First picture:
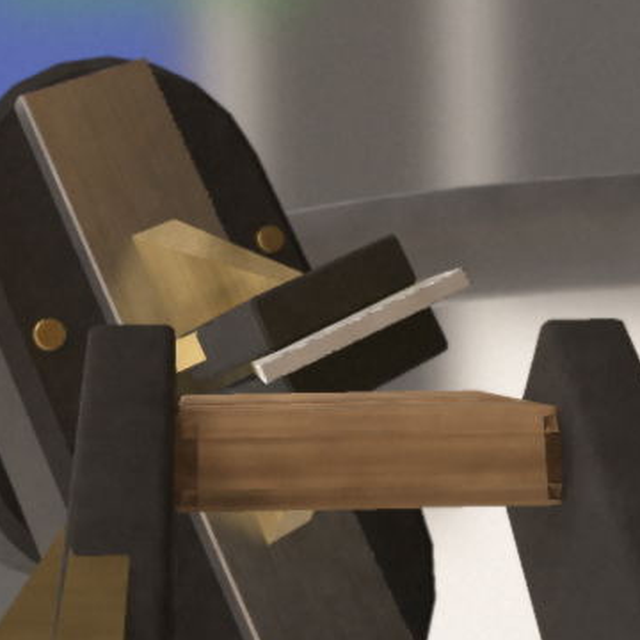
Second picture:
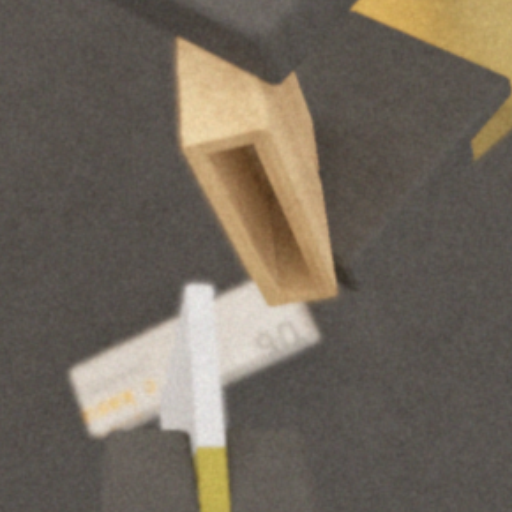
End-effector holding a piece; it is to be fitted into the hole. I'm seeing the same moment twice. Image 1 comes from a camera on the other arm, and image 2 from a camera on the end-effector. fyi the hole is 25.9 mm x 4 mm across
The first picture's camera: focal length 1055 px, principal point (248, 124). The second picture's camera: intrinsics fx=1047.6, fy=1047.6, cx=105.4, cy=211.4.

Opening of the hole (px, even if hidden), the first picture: (334, 431)
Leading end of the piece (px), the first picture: (366, 325)
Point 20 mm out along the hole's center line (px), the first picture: (313, 415)
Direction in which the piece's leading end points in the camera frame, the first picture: [0.03, -0.20, -0.98]
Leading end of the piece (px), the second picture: (183, 348)
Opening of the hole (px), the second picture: (268, 229)
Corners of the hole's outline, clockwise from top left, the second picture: (205, 154), (253, 142), (319, 291), (279, 298)
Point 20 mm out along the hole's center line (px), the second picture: (290, 437)
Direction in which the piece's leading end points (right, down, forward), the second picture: [-0.01, -0.83, 0.55]
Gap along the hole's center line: 8.0 mm
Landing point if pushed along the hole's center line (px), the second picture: (179, 274)
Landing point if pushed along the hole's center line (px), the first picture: (378, 324)
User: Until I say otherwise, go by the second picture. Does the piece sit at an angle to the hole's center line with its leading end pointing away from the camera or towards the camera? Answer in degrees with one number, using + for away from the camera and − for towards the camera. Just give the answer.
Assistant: -0.7
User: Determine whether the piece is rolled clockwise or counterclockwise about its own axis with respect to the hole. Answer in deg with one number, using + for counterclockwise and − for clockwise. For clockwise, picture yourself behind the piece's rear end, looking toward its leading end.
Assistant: -24.2
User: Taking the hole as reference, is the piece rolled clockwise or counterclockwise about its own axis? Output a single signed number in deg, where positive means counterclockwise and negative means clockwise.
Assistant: -24.2
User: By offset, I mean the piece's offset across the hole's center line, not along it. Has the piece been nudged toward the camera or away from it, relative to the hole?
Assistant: Away from it
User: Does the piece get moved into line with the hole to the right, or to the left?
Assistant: right
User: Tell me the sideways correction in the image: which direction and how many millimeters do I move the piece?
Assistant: Right, 8.6 mm
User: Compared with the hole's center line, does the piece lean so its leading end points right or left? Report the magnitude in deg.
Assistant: Left, 0.4 deg
